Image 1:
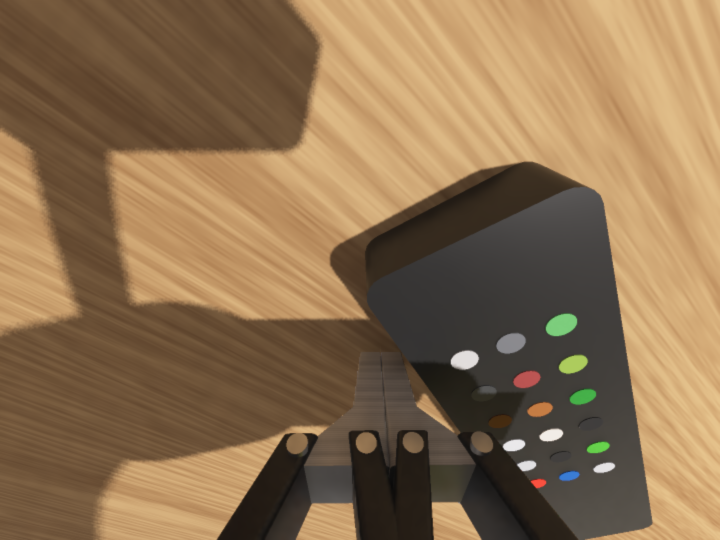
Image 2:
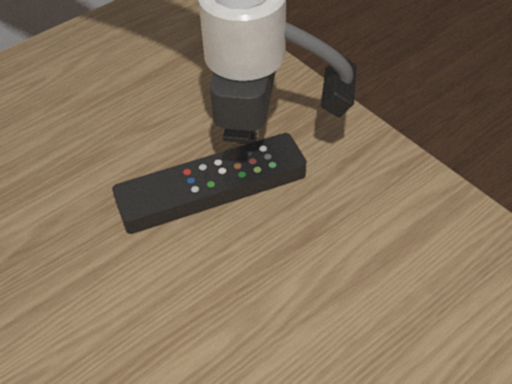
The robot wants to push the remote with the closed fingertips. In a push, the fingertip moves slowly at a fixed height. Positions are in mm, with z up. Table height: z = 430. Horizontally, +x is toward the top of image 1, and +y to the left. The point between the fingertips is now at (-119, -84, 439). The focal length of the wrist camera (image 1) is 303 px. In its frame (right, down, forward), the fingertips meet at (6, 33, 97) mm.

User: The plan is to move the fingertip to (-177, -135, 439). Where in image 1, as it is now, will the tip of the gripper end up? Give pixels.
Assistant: (494, 462)

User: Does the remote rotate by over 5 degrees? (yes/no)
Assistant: no
